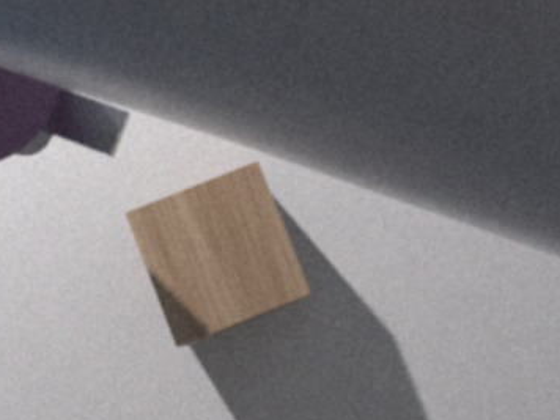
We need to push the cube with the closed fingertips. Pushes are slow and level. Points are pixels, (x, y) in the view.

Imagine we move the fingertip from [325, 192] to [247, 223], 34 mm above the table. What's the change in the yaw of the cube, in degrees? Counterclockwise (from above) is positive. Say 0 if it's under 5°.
23
